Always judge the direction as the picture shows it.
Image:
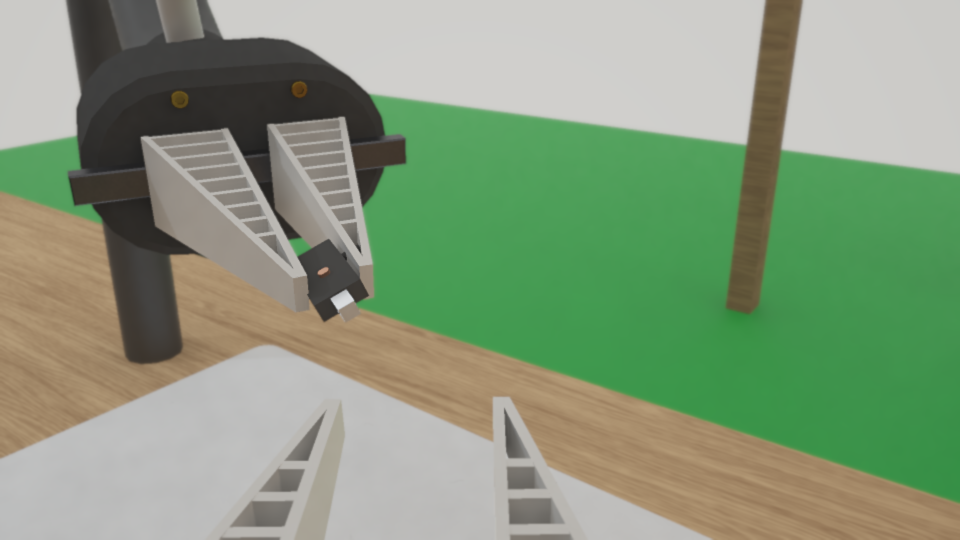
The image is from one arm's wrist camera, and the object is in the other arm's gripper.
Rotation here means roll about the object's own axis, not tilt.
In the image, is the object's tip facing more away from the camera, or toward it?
Toward
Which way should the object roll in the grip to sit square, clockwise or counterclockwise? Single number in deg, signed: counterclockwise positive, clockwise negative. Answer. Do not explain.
-23
